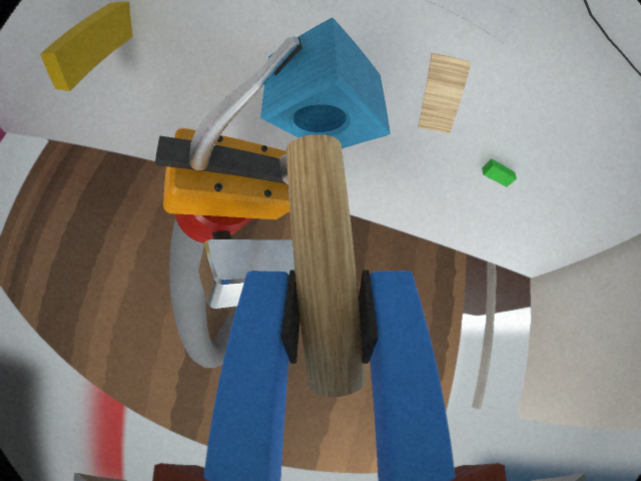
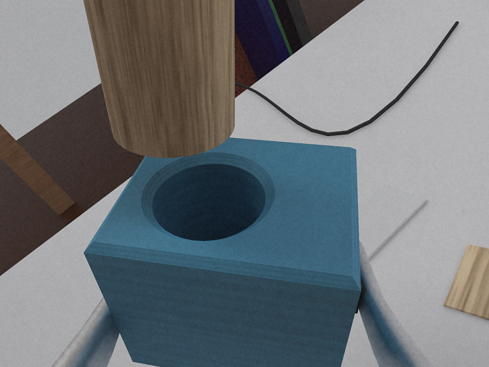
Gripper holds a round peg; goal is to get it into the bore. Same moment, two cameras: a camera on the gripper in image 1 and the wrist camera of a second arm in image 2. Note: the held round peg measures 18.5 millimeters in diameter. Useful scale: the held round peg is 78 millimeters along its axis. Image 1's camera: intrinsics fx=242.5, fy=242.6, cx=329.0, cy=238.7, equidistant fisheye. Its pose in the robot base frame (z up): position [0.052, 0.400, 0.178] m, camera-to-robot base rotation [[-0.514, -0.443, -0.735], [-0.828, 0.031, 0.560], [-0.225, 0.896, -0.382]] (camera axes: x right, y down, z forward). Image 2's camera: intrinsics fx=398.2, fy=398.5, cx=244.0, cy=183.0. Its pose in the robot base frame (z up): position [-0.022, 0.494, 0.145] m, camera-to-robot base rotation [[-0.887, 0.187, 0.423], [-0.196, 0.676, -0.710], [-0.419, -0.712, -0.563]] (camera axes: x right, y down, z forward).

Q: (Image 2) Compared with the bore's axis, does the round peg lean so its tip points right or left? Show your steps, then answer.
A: Tip at (174, 124)
10 mm back along its center line: (167, 60)
If it were straight, that would be at (164, 61)
The difference has a component of 3.8 px right
At about 7.36 px/mm, that's 3.8 / 7.36 = 0.5 mm
Its back end leans asin(0.5 / 10) = 3° that way, so its tip points left
So: left

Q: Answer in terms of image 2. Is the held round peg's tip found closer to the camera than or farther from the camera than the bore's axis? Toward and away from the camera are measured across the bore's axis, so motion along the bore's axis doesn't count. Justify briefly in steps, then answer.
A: Image 2: tip at (174, 124), bore at (208, 191)
Image 1: tip at (313, 148), bore at (319, 122)
Let g be the gap along the axis, d the offset away from image 2's camera, and s the offset to the right in image 2
s ≈ -3.8 mm
In image 2 it looks 10.8 mm out along the axis: 0.76 g + 0.66 d + 0.02 s = 10.8
In image 1 it looks 8.7 mm out along the axis: 0.84 g - 0.46 d + 0.29 s = 8.7
Solving: g = 12.7 mm, d = 1.9 mm
So: farther
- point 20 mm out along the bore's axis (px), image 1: (321, 171)
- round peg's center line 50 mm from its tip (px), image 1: (328, 301)
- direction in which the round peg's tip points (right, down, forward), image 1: [-0.10, -0.99, 0.10]
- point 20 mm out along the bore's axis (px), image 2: (195, 83)
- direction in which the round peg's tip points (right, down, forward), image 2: [-0.01, 0.79, 0.61]
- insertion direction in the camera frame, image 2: [0.03, 0.76, 0.65]
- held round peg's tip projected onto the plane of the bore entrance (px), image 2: (185, 187)
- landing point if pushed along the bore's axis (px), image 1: (313, 117)

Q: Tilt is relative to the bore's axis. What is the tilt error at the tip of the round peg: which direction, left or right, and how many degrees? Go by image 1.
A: Left, 4°

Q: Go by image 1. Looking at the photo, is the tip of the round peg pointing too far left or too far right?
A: It's pointing too far left.

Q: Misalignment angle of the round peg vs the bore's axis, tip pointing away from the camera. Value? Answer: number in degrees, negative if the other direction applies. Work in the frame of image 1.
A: 0
